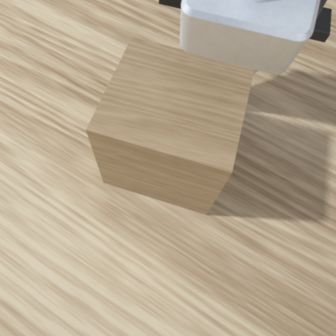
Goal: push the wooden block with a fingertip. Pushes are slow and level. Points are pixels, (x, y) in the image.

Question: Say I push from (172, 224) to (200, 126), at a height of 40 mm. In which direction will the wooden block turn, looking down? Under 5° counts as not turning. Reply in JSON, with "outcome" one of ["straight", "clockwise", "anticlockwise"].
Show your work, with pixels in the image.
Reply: In the image, it goes mostly up.
The center of mass is at (171, 131). Projected to the push's height, it's at (172, 124).
The push's line passes right of the center of mass.
Pushing up, right of the center of mass, turns it counterclockwise.
Answer: {"outcome": "anticlockwise"}
